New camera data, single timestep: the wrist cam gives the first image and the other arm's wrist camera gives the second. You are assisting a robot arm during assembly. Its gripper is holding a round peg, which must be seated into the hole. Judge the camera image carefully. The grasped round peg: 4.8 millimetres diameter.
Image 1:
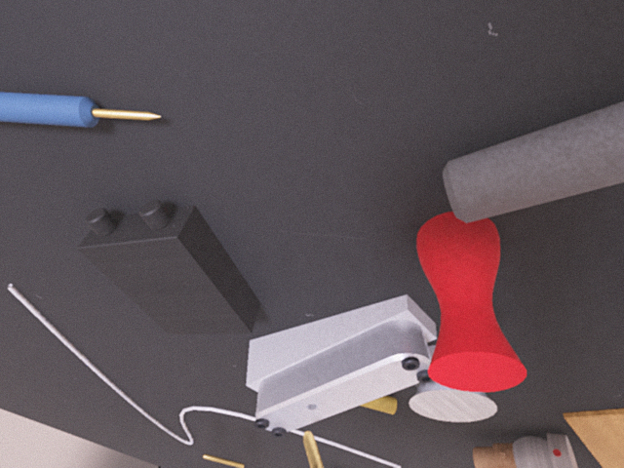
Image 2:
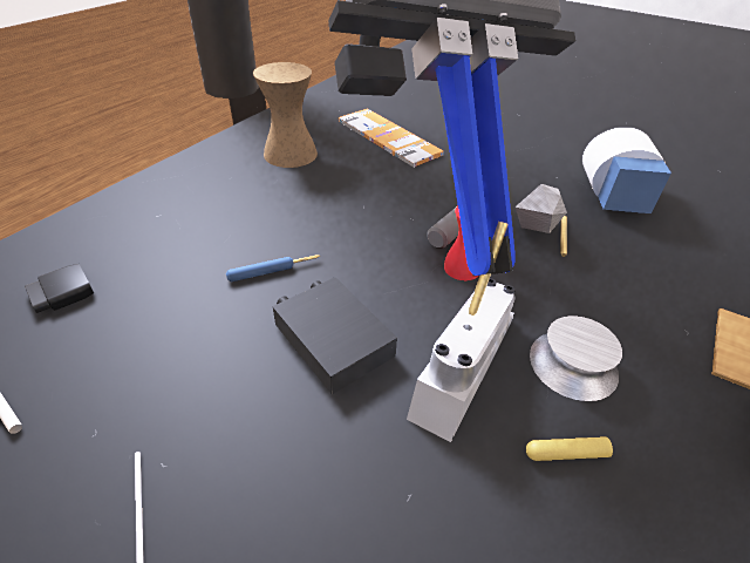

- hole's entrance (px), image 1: [312, 406]
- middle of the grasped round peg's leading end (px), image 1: [307, 434]
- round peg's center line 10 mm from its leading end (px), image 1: [313, 456]
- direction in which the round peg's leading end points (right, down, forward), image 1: [-0.27, -0.41, 0.87]
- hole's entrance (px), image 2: [467, 327]
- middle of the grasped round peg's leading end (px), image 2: [471, 314]
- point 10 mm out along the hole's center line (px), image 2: [472, 311]
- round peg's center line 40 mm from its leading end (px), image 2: [498, 238]
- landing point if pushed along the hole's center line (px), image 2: [466, 330]
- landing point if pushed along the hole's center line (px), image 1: [307, 409]
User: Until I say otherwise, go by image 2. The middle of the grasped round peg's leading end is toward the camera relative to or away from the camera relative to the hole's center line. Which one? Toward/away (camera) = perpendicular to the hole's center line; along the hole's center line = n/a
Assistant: toward
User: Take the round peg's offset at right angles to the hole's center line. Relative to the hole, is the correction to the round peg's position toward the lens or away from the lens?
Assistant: Away from the lens
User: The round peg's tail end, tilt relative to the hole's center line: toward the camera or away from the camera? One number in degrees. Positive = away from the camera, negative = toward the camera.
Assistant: 20.6
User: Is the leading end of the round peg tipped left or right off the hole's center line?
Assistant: left
